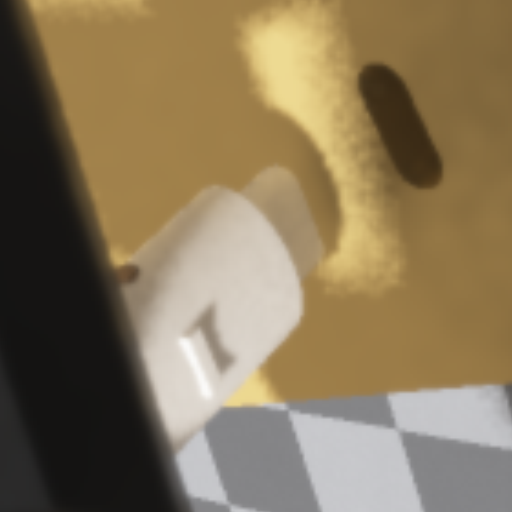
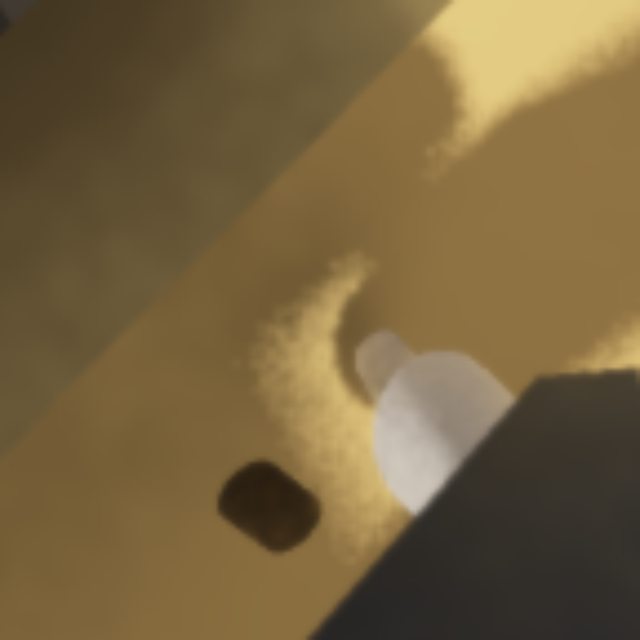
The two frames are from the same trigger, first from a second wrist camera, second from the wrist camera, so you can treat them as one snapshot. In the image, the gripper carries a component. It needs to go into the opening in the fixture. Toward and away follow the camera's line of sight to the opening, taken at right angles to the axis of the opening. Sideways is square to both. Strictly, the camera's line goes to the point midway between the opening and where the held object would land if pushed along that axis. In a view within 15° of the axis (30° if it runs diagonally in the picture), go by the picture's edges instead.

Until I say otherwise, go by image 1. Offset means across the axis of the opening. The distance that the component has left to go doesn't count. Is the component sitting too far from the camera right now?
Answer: Yes
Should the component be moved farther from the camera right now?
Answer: No
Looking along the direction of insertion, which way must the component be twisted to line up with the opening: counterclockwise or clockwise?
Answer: counterclockwise
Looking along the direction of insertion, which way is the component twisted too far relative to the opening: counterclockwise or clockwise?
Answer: clockwise
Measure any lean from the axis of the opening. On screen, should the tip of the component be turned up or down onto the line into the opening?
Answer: down
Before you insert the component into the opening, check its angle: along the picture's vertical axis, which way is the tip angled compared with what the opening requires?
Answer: Up
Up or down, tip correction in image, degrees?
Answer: Down 7°
